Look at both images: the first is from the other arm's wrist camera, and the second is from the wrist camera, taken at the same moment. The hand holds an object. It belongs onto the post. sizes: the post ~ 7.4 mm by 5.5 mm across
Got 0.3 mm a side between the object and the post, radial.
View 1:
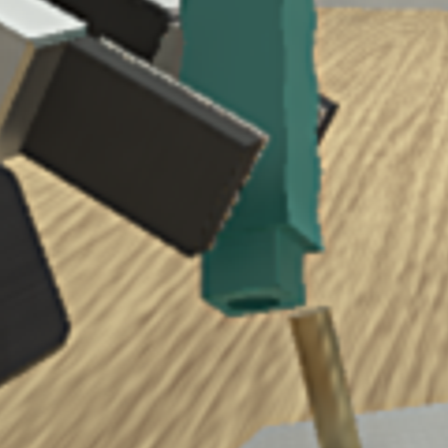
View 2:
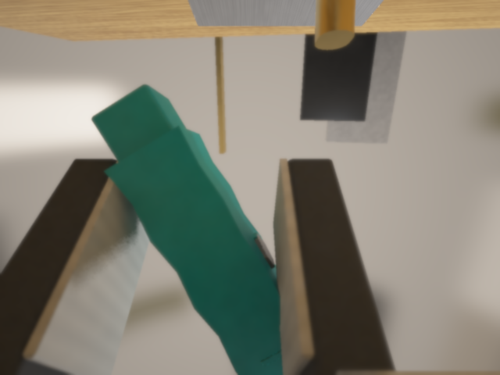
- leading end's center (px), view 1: [252, 303]
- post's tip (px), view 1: [308, 311]
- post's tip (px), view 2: [333, 40]
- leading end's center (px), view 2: [133, 107]
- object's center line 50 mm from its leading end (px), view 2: [271, 328]
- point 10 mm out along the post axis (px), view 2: [331, 105]
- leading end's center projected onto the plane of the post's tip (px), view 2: [131, 52]
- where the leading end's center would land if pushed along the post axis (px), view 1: [267, 364]
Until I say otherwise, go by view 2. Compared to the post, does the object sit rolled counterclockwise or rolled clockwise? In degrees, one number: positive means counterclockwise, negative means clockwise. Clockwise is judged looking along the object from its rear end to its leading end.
0.0
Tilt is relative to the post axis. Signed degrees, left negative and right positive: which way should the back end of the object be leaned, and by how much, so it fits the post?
-30.4°
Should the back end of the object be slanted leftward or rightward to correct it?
It should be slanted leftward.
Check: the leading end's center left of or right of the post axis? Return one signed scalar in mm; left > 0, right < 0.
34
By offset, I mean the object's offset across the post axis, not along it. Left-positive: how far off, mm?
34 mm
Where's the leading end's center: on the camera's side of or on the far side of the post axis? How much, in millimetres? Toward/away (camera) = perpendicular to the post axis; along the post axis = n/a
far side, 8 mm
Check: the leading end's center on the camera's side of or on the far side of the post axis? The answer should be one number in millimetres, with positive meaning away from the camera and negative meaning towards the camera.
8
